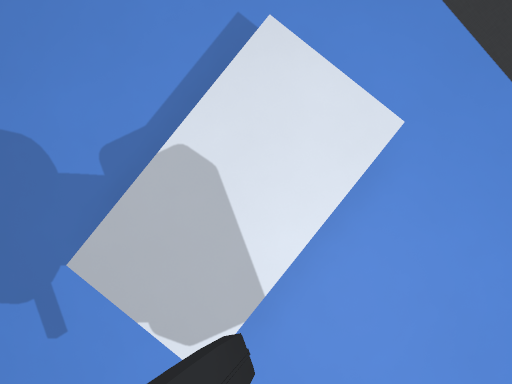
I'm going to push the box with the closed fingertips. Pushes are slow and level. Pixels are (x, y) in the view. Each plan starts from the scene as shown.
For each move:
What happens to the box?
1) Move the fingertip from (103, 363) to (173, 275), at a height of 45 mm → It slides along with almost no turn.
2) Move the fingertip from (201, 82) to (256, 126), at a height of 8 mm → It slides, and turns clockwise by about 15° (seen from above).
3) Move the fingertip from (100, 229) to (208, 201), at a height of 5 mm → It slides, and turns counterclockwise by about 20° (seen from above).
